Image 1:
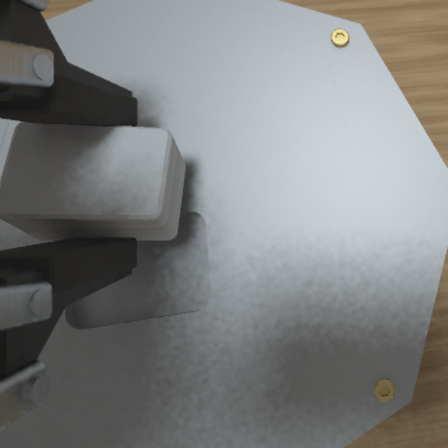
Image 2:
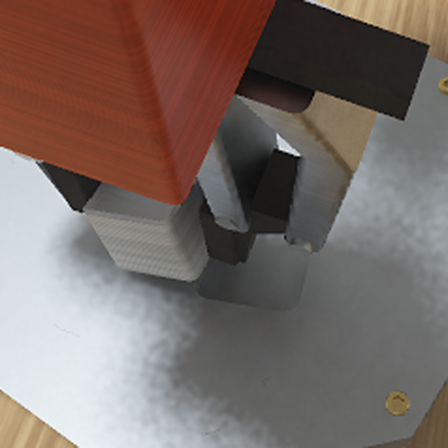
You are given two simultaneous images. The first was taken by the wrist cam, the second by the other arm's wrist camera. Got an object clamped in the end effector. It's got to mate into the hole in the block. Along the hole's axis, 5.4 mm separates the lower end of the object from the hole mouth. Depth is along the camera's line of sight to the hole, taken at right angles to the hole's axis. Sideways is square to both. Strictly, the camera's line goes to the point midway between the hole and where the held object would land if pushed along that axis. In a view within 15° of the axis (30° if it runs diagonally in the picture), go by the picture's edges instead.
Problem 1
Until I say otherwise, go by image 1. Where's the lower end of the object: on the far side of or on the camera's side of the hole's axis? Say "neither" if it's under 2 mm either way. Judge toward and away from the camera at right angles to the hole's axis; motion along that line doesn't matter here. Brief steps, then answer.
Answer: Image 1: leading end at (115, 198), hole at (137, 268)
Image 2: leading end at (184, 227), hole at (261, 242)
Let g be the gap along the axis, d the offset away from image 1's camera, and s the offset downward in image 1
s ≈ -17.2 mm
In image 1 it looks 5.6 mm out along the axis: 0.39 g + 0.91 d + 0.14 s = 5.6
In image 2 it looks 7.6 mm out along the axis: 0.49 g - 0.68 d - 0.54 s = 7.6
Solving: g = 5.5 mm, d = 6.4 mm
=> Far side
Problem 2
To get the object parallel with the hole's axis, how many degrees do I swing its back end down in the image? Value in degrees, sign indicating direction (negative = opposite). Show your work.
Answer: Leading end at (115, 198)
20 mm back along its center line: (88, 170)
If it were straight, that would be at (70, 188)
The difference has a component of 20.2 px up in the image
At about 4.62 px/mm, that's 20.2 / 4.62 = 4.4 mm
Its back end leans asin(4.4 / 20) = 13° that way, so its leading end points down in the image
=> +13
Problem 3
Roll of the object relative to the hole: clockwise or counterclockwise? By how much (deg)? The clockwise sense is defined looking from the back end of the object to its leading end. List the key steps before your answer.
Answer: Across its leading end, its midline runs from (48, 197) to (179, 199)
Matched to the hole, that would run from (46, 204) to (179, 193)
So it's rolled about 7° clockwise
=> Clockwise, 7°
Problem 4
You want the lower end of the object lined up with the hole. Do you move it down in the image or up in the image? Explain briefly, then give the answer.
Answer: Leading end at (115, 198), hole at (137, 268)
Gap along the axis ≈ 5.4 mm
Pushed straight in, it lands at (125, 200)
Its miss has a component of 66.8 px up in the image
Scale that way ≈ 3.87 px/mm
Offset = 66.8 / 3.87 = 17.3 mm
=> Down
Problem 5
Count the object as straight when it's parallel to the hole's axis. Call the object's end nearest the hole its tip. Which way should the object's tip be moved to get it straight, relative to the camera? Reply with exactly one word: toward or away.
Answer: toward
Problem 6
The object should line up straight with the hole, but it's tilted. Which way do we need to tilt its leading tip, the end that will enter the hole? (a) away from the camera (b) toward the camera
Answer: b
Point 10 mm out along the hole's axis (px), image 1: (119, 269)
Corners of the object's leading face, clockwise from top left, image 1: (57, 158), (183, 163), (174, 238), (38, 238)
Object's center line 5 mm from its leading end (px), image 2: (178, 214)
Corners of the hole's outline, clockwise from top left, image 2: (229, 177), (325, 192), (296, 314), (190, 296)
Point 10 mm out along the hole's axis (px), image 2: (256, 222)
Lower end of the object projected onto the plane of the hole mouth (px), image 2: (189, 238)
